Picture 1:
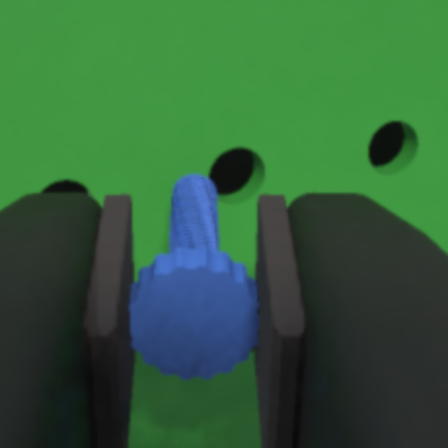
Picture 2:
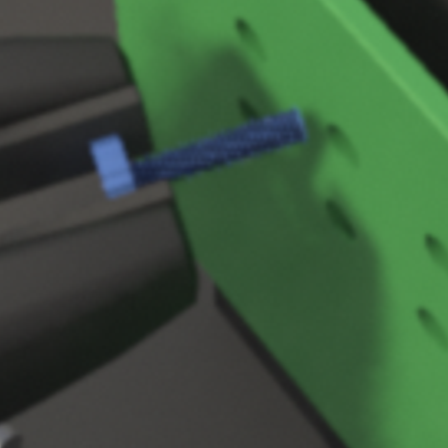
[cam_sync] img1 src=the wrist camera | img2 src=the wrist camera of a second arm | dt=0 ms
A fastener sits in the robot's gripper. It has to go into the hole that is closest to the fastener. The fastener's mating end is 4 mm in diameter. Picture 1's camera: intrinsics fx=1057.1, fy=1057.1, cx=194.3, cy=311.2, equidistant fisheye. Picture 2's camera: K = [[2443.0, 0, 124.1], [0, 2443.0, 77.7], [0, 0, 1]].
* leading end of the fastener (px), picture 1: (194, 193)
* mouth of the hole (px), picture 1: (237, 176)
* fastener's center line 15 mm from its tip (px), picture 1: (194, 280)
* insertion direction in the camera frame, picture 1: [-0.31, -0.41, 0.85]
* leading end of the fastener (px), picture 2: (301, 124)
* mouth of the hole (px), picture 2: (343, 145)
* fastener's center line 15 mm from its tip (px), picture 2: (162, 169)
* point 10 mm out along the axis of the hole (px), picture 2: (263, 197)
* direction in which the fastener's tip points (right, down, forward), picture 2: [0.95, -0.31, 0.03]
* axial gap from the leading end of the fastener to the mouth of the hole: 1.8 mm
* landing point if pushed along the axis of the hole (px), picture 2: (315, 115)
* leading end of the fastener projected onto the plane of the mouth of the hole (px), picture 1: (188, 187)
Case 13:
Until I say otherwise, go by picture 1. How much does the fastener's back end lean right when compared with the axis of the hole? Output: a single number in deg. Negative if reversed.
-18
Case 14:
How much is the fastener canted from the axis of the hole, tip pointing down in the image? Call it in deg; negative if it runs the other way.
-6
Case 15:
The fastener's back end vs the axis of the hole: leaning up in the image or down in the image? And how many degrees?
6° down
